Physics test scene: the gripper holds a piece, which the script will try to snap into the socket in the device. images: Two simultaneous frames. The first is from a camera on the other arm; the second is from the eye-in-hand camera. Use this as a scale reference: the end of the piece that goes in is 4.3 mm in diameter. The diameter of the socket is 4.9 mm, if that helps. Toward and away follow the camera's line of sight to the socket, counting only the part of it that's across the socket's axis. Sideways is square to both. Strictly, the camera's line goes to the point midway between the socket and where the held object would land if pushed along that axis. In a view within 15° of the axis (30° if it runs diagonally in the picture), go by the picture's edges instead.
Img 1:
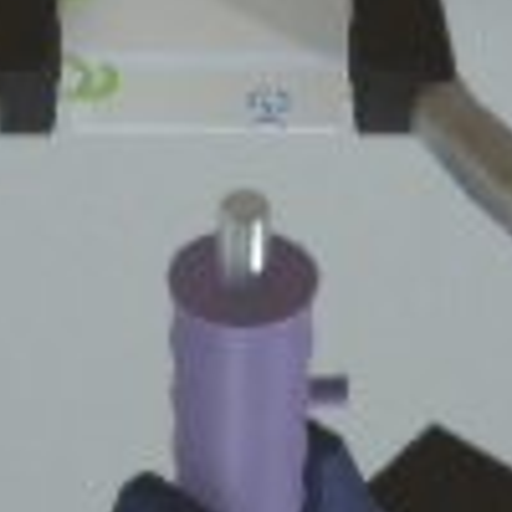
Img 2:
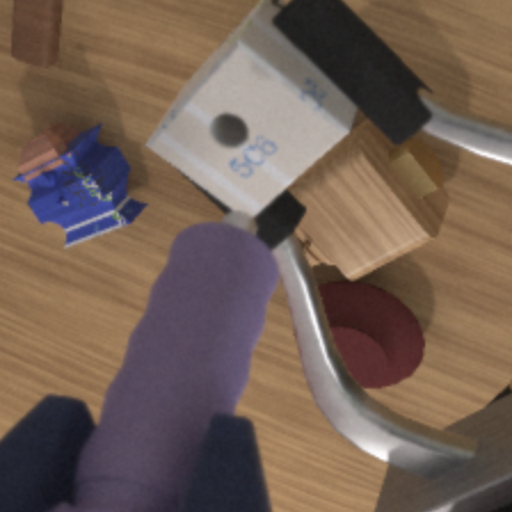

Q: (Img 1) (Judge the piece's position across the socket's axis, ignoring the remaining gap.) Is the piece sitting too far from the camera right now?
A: No

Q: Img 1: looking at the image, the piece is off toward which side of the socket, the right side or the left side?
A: the right side

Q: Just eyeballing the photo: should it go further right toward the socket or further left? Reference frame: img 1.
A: It should go further left.

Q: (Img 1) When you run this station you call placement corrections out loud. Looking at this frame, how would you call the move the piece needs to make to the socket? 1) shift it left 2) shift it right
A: 1
